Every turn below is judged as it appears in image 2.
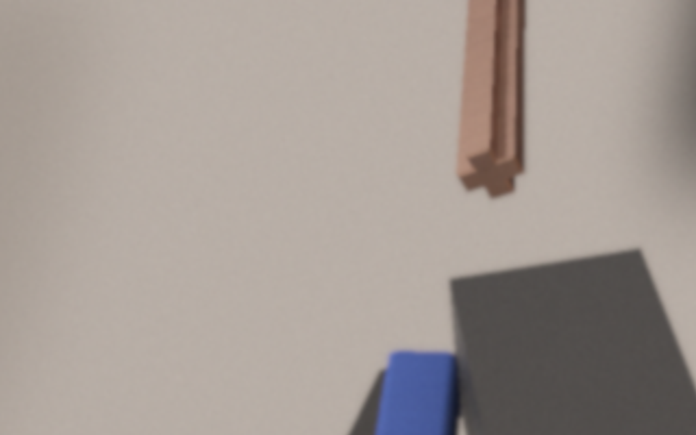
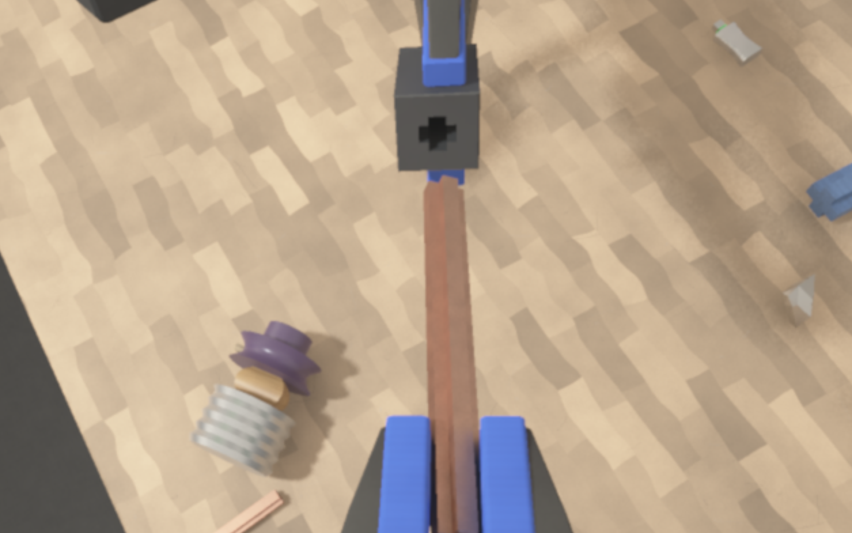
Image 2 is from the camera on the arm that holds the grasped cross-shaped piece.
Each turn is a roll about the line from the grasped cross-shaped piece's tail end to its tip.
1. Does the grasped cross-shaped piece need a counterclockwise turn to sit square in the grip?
Yes
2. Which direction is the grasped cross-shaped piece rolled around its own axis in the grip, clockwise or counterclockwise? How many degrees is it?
22 deg clockwise
